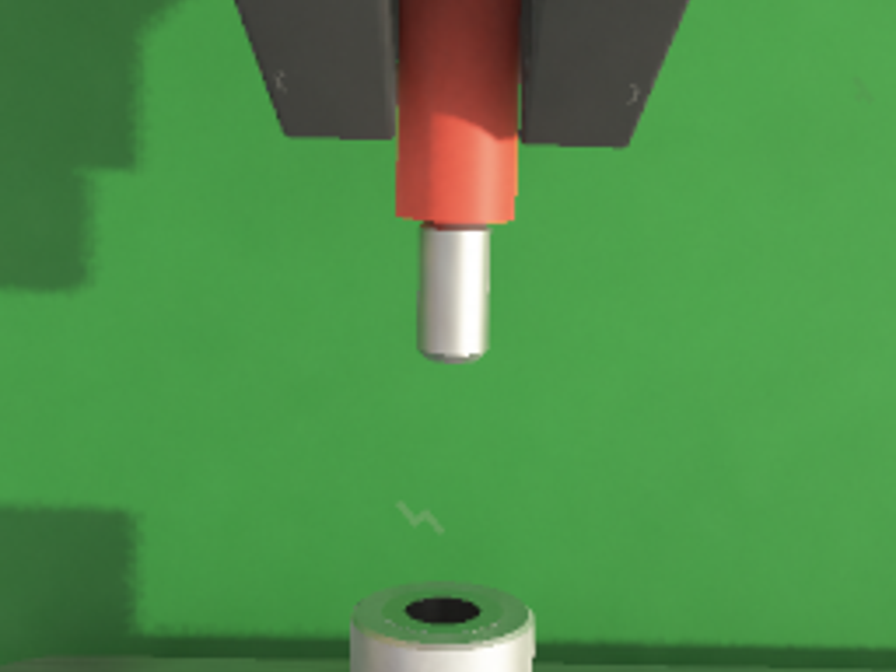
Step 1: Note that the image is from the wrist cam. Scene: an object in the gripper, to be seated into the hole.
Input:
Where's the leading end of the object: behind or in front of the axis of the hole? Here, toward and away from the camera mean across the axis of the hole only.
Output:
Behind

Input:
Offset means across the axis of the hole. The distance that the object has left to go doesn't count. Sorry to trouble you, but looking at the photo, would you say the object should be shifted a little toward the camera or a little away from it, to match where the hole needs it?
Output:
toward
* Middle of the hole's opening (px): x=442, y=611
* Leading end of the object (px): x=451, y=358
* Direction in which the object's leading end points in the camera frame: [-0.03, 0.98, 0.18]
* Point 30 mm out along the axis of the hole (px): x=451, y=228
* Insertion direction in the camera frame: [-0.04, 0.98, 0.20]
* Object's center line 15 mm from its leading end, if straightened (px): x=456, y=164
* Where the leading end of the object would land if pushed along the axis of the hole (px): x=445, y=597
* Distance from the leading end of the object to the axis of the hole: 3.0 mm
